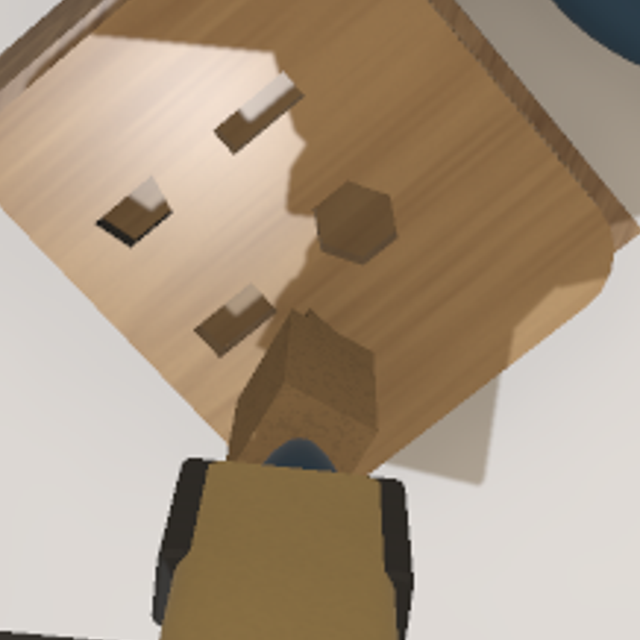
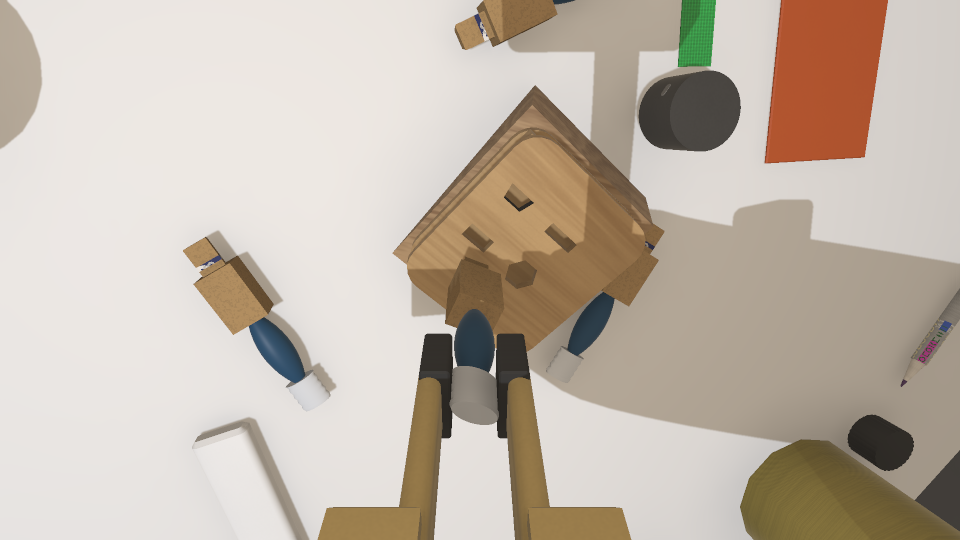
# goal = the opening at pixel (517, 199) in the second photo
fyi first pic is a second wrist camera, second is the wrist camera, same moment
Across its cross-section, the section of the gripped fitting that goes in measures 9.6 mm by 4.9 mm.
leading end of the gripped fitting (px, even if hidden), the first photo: (307, 341)
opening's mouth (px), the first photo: (137, 215)
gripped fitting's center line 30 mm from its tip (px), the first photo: (300, 436)
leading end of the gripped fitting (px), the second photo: (474, 265)
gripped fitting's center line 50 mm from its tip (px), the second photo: (474, 341)
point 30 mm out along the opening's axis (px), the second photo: (524, 231)
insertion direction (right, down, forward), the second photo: [0.00, -0.45, 0.90]
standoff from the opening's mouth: 2 mm
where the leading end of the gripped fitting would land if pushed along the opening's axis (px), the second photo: (474, 263)
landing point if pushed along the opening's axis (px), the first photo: (308, 337)
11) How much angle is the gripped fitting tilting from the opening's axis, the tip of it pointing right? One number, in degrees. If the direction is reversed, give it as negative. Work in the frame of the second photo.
0
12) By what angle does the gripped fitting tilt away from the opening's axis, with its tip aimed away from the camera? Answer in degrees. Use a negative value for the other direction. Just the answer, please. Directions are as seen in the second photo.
0
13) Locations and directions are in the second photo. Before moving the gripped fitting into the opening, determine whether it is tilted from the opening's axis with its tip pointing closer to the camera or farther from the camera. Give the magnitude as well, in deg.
0°
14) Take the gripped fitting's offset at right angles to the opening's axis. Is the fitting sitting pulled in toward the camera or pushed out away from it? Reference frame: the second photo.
Pushed out away from the camera, 24 mm.
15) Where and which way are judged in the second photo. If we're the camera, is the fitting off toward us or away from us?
away from us
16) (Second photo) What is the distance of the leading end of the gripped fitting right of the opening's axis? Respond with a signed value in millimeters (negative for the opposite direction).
-18
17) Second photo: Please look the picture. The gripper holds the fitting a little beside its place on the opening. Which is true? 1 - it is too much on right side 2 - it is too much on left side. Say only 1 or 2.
2
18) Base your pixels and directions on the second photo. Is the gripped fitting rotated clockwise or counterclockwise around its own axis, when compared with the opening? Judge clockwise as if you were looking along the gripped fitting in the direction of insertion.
counterclockwise
